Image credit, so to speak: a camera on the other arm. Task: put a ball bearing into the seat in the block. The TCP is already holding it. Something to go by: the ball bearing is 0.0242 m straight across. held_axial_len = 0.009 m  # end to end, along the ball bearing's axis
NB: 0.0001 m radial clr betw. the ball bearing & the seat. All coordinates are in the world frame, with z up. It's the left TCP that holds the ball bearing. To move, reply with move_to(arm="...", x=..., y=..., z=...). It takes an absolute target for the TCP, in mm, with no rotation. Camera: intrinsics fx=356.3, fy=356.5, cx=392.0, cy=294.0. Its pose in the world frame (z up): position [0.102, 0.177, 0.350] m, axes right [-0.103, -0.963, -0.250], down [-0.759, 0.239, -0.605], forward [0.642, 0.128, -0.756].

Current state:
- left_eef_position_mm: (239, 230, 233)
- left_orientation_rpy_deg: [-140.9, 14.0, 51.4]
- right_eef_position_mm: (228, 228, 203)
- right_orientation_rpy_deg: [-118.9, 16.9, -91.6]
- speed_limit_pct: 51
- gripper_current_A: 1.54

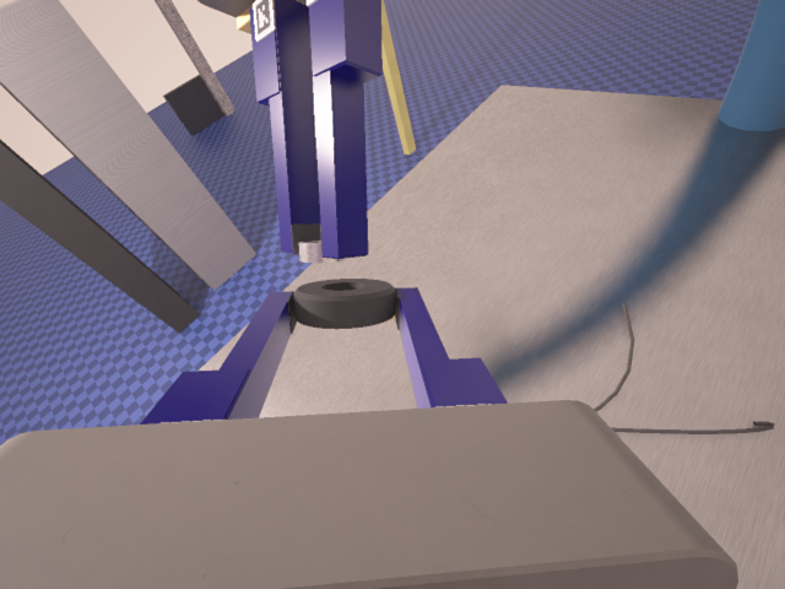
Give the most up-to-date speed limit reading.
51%
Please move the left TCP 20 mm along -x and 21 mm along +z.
move_to(arm="left", x=219, y=230, z=254)
